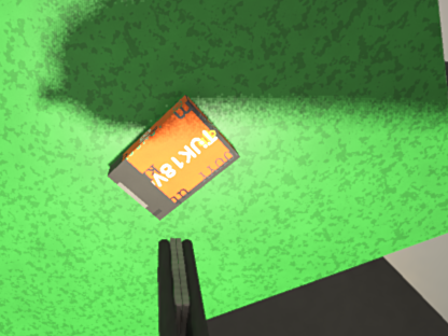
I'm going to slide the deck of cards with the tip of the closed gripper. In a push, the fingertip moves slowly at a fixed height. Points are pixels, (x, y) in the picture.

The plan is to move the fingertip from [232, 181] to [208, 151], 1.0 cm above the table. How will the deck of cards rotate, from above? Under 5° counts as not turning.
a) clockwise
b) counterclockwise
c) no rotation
b
